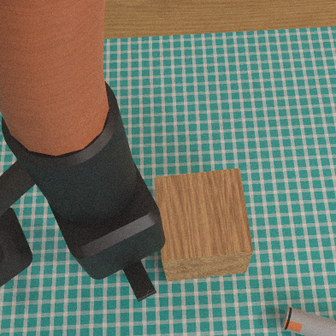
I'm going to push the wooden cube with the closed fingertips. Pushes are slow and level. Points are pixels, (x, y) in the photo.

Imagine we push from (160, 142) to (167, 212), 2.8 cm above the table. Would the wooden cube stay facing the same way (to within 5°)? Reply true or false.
false
